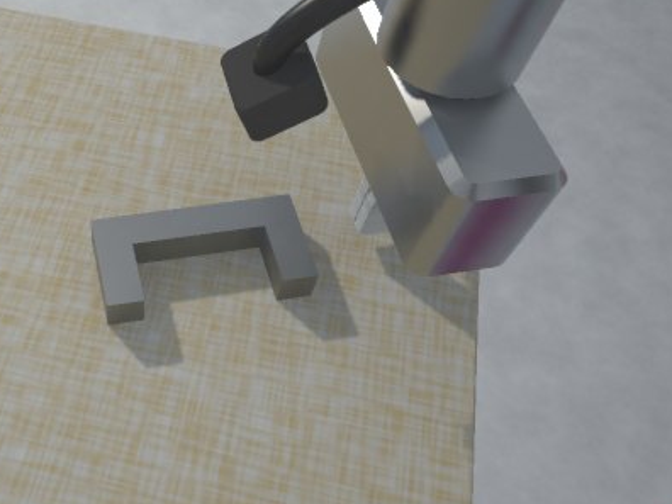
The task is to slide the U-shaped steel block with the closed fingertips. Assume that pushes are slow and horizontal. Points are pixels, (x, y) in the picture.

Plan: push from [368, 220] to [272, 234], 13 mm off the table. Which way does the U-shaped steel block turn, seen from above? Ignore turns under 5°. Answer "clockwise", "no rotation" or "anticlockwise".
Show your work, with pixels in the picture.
In the picture, it goes mostly left.
The center of mass is at [198, 247].
The push's line passes through the center of mass.
Pushing left, through the center of mass, slides it with almost no turn.
Answer: no rotation
